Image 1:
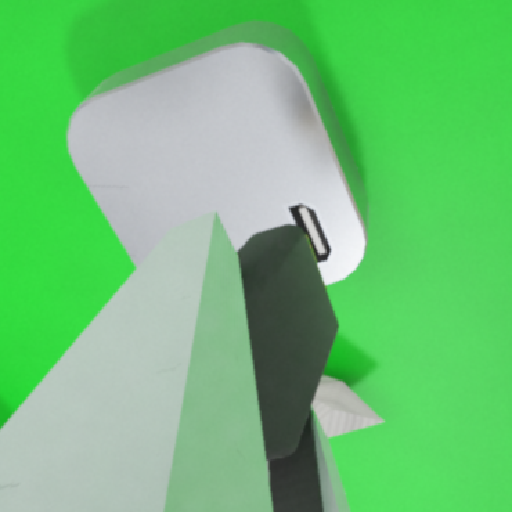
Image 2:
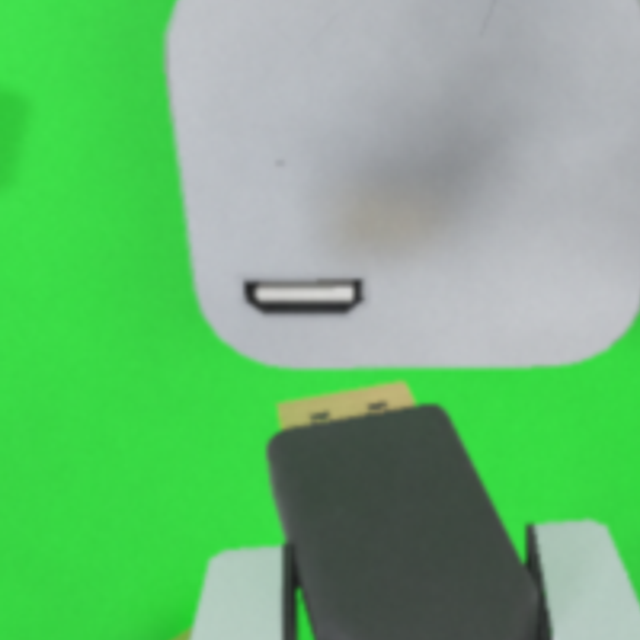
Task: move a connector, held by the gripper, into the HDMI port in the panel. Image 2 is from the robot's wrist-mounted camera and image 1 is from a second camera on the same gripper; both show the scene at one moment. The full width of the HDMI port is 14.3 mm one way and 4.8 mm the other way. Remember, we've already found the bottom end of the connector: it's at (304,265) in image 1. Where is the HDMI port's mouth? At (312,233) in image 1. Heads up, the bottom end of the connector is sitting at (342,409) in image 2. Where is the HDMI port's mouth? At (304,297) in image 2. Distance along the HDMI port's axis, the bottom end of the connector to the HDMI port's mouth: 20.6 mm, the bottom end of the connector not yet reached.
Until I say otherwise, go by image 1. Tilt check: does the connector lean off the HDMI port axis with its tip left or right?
right
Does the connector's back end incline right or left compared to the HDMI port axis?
left
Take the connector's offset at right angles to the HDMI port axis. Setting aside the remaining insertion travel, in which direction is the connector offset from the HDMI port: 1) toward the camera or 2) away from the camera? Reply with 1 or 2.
1
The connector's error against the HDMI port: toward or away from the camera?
Toward
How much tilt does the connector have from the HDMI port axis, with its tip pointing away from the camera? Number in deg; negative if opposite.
14
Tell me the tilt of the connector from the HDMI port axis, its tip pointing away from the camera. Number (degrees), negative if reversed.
14
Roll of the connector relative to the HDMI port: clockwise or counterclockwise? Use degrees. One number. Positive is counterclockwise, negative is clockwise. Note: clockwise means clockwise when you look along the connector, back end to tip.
1
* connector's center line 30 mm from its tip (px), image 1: (258,345)
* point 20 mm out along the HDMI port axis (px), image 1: (301,295)
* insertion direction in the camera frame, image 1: [0.16, -0.51, 0.84]
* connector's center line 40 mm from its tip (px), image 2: (431,636)
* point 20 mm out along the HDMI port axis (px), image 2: (283,382)
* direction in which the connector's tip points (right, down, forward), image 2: [-0.26, -0.50, 0.83]
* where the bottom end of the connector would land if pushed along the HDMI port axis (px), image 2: (357,320)
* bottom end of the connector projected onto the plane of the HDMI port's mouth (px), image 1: (315,203)
